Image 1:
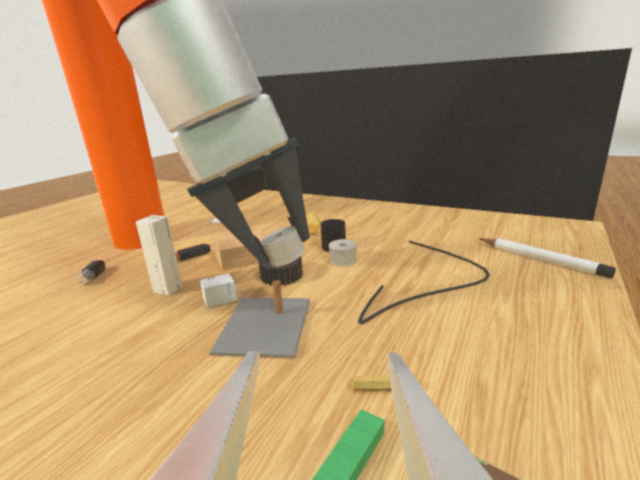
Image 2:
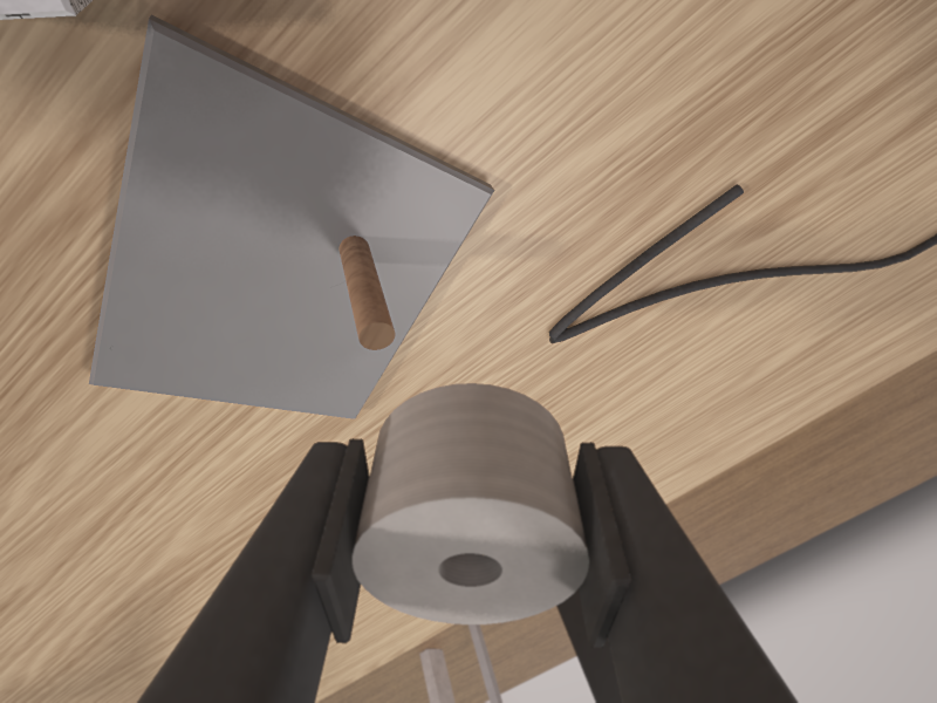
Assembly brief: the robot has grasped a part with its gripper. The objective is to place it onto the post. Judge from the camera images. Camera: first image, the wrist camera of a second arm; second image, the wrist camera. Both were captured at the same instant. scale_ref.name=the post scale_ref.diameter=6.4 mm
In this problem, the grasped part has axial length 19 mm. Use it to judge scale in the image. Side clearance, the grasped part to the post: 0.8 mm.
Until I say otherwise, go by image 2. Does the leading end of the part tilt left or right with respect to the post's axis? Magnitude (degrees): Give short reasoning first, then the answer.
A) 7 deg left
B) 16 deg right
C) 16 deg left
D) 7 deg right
Leading end at [470, 453]
10 mm back along its center line: [470, 507]
If it were straight, that would be at [491, 509]
The difference has a component of 19.4 px left
At about 6.99 px/mm, that's 19.4 / 6.99 = 2.8 mm
Its back end leans asin(2.8 / 10) = 16° that way, so its leading end points right
So: B
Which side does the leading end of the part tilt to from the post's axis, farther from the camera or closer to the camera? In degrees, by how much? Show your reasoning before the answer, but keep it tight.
If it were straight, the part would be seen about 59° from end-on
It's seen about 48° from end-on
Its back end leans 59 - 48 = 11° closer to the camera, so its leading end points farther from the camera
So: 11 deg farther
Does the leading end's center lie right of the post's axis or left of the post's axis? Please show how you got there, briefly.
Leading end at [470, 453], post at [377, 336]
Gap along the axis ≈ 23.6 mm
Pushed straight on, it lands at [433, 352]
Its miss has a component of 49.3 px right
Scale that way ≈ 5.49 px/mm
Offset = 49.3 / 5.49 = 9.0 mm
So: Right
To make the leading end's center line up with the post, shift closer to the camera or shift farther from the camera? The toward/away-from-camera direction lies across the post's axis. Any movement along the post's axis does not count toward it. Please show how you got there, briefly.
Image 2: leading end at [470, 453], post at [377, 336]
Image 1: leading end at [288, 256], post at [276, 282]
Let g be the gap along the axis, d the offset away from image 2's camera, and s the offset to the right in image 2
s ≈ 9.0 mm
In image 2 it looks 21.4 mm out along the axis: 0.67 g + 0.74 d - 0.06 s = 21.4
In image 1 it looks 19.1 mm out along the axis: 0.89 g - 0.43 d + 0.19 s = 19.1
Solving: g = 23.6 mm, d = 8.3 mm
So: Closer
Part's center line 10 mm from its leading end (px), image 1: [282, 245]
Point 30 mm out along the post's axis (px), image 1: [272, 248]
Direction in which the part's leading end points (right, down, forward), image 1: [0.39, 0.86, 0.34]
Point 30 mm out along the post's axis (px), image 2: [415, 482]
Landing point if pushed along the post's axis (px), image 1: [290, 282]
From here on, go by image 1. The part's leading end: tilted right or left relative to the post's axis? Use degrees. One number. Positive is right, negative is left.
19
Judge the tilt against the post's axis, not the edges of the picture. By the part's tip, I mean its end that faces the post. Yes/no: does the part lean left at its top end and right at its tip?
yes
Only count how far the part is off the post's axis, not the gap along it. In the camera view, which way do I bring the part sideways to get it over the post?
To the left
